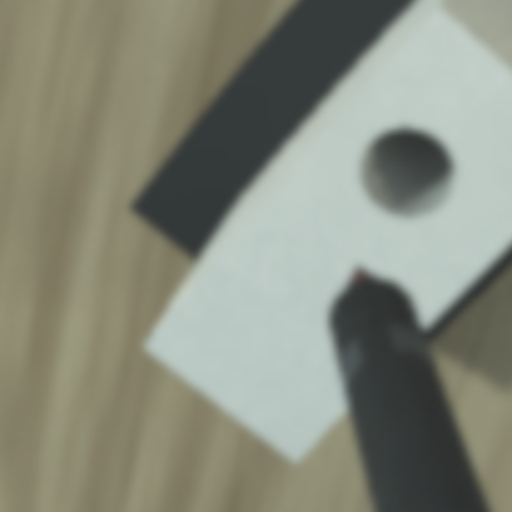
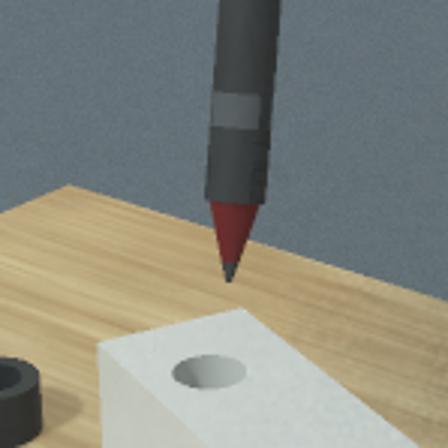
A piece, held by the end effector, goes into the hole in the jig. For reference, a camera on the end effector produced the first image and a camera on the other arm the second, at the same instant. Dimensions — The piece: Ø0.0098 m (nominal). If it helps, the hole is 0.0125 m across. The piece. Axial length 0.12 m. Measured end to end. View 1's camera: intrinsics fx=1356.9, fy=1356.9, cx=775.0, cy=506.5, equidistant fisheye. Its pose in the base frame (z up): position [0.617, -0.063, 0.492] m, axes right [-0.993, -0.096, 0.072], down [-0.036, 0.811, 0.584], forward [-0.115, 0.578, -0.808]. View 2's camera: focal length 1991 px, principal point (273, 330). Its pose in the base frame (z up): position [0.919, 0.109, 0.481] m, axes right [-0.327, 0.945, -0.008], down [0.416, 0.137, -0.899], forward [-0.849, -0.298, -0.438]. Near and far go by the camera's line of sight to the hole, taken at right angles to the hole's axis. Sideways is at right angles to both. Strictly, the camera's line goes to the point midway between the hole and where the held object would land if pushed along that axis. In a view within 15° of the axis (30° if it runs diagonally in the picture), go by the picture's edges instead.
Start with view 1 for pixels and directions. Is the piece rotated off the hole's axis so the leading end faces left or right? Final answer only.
left
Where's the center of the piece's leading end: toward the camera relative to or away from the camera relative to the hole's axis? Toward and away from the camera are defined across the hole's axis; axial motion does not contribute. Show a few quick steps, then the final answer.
View 1: leading end at (358, 268), hole at (407, 173)
View 2: leading end at (228, 282), hole at (209, 371)
Let g be the gap along the axis, d the offset away from view 1's camera, and s the offset to the right in view 1
s ≈ -0.7 mm
In view 1 it looks 12.5 mm out along the axis: 0.4 g + 0.91 d = 12.5
In view 2 it looks 14.2 mm out along the axis: 0.89 g - 0.33 d + 0.32 s = 14.2
Solving: g = 18.3 mm, d = 5.7 mm
So: away
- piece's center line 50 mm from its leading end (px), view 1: (429, 506)
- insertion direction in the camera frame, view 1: [-0.07, -0.58, 0.81]
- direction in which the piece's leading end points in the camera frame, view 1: [-0.38, -0.55, 0.74]
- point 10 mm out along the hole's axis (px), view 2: (208, 317)
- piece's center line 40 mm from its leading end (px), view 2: (248, 29)
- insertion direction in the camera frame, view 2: [0.01, 0.90, 0.44]
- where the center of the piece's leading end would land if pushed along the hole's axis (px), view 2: (230, 384)
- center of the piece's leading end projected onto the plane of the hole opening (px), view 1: (385, 207)
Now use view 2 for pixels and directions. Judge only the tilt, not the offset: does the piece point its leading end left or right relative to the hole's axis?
left
